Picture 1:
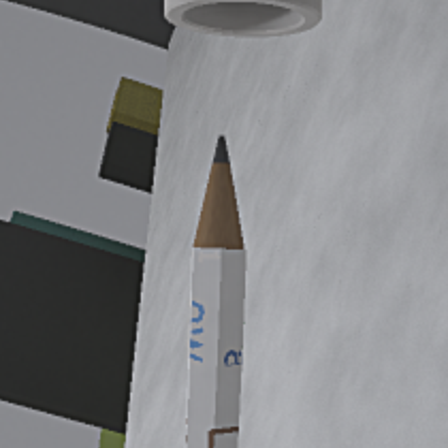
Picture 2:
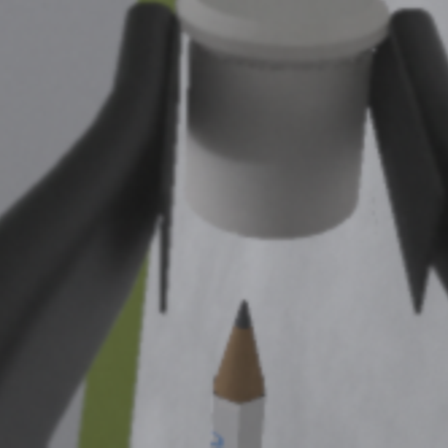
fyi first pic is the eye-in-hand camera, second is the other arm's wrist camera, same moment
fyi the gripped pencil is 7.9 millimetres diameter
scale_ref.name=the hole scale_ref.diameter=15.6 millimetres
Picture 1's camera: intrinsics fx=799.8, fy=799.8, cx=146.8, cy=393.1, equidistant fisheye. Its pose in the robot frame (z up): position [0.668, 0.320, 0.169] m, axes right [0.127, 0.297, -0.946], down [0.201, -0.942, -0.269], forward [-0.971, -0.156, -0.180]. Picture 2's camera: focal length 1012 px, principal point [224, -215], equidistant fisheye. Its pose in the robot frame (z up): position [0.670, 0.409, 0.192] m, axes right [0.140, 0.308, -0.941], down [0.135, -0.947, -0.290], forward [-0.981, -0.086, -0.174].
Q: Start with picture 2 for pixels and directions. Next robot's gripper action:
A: It's lined up and straight, so slide it straight in.
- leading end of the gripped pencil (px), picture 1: [221, 135]
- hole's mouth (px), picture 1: [242, 19]
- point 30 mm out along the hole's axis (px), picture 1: [237, 242]
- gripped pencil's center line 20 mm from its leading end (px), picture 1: [217, 288]
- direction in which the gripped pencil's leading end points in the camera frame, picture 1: [0.03, -0.98, -0.20]
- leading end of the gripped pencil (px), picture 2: [244, 301]
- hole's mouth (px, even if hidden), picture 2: [271, 195]
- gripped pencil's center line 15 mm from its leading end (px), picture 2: [239, 387]
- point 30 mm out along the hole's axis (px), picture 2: [258, 380]
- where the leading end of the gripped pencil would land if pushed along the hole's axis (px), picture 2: [250, 195]
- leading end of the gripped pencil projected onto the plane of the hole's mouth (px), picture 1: [224, 17]
